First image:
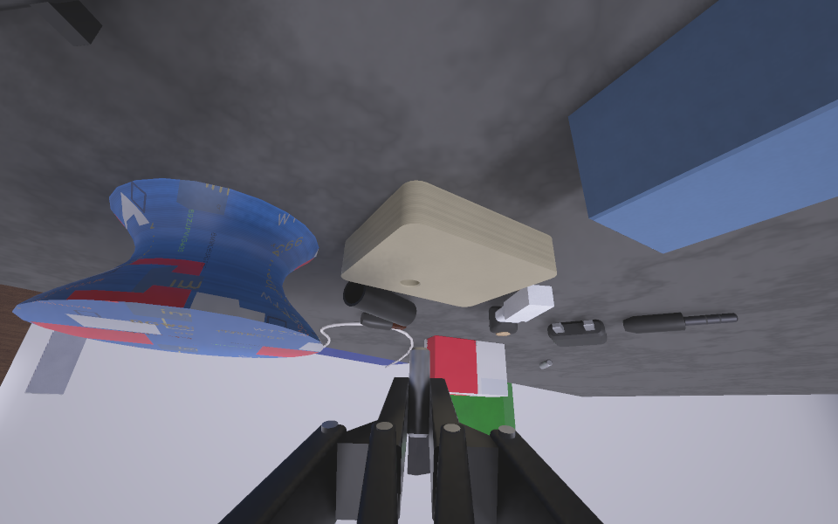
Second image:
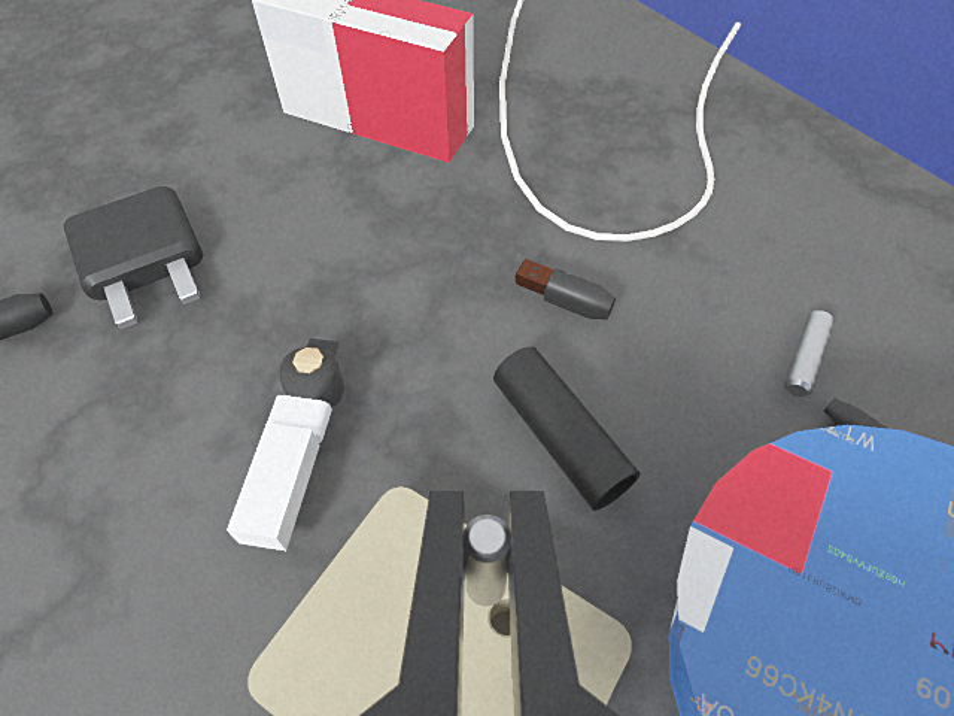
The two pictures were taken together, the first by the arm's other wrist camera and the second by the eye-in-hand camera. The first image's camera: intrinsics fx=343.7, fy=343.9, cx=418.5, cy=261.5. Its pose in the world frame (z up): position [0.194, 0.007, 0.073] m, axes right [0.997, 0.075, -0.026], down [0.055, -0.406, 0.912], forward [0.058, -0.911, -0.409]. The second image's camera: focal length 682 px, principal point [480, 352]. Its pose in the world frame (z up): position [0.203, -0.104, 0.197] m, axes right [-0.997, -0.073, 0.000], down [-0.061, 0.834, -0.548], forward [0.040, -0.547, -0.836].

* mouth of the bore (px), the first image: [409, 283]
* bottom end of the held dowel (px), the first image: [420, 348]
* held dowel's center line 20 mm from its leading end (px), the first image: [418, 398]
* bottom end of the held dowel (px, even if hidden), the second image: [485, 587]
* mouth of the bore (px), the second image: [507, 616]
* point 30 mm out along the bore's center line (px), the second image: [511, 584]
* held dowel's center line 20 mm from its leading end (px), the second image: [486, 559]
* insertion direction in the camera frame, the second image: [0.00, 0.55, 0.84]
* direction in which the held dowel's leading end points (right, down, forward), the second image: [0.00, 0.55, 0.84]
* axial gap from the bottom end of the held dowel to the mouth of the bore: 29 mm
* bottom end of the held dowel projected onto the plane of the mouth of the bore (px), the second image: [485, 617]
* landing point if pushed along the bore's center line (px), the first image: [421, 283]
